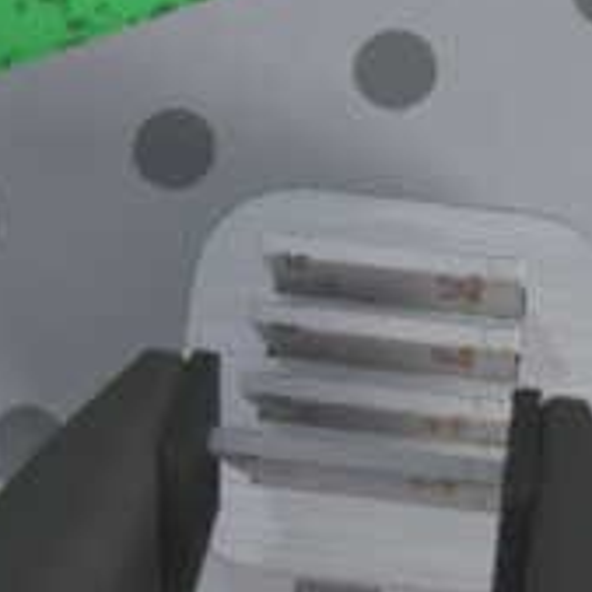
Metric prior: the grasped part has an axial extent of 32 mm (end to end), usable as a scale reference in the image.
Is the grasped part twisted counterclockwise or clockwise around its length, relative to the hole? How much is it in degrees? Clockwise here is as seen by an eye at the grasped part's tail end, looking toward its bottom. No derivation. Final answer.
0 degrees
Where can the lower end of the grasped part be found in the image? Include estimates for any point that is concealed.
[377, 484]
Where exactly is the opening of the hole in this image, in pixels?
[377, 484]
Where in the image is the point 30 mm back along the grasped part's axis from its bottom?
[356, 459]
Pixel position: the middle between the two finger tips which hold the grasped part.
[362, 448]
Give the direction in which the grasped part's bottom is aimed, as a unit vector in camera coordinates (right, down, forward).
[-0.01, 0.38, 0.92]
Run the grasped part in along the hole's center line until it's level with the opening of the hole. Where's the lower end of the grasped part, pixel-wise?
[378, 485]
